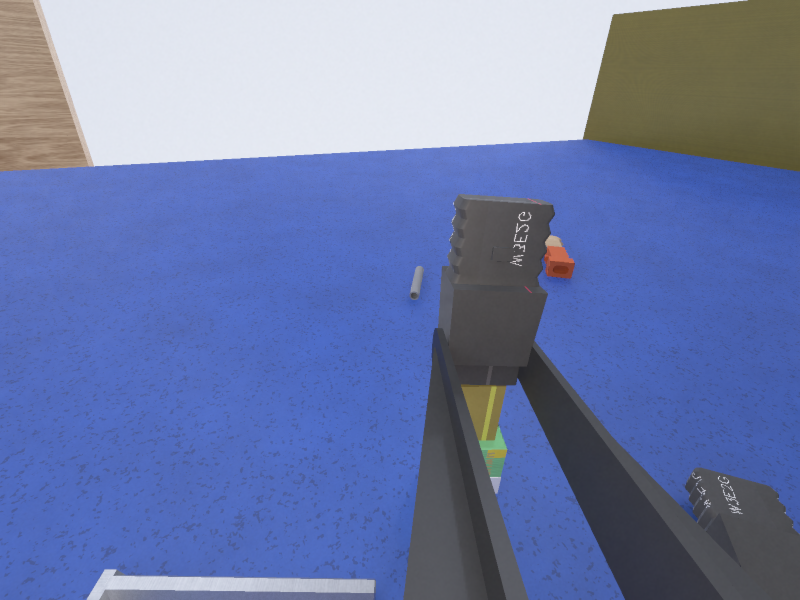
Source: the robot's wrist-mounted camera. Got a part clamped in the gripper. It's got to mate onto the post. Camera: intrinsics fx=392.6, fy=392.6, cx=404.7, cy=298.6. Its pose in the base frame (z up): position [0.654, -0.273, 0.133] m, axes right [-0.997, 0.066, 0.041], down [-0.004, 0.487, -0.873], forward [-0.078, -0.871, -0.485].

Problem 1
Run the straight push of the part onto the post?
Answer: Not yet. Swing the part's tail end 7° closer to the camera, pivoting on its leading end. Then slide it straight on.

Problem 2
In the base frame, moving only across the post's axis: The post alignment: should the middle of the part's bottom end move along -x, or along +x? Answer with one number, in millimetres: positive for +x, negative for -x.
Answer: 0.0

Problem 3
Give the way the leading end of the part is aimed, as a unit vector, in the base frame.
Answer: [0.04, 0.11, -0.99]

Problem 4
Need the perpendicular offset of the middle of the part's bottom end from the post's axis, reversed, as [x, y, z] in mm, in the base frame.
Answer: [0.0, -0.3, 0.0]

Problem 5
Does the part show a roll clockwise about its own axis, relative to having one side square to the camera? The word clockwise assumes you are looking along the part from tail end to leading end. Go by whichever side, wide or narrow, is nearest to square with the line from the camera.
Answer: No

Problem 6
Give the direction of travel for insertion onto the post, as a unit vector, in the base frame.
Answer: [0.00, 0.00, -1.00]

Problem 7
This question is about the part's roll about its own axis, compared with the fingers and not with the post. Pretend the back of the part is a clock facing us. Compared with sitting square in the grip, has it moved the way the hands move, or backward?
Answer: It has moved backward, 2°.

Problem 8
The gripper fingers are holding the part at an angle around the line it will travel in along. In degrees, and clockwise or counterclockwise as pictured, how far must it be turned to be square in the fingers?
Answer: 2 degrees, clockwise
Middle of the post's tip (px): [474, 379]
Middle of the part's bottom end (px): [475, 375]
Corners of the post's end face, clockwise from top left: [442, 373], [500, 372], [506, 386], [446, 387]
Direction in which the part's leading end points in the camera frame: [-0.07, 0.92, 0.38]
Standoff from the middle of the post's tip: 2.3 mm
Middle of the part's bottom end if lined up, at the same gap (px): [475, 374]
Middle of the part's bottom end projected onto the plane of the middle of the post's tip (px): [474, 380]
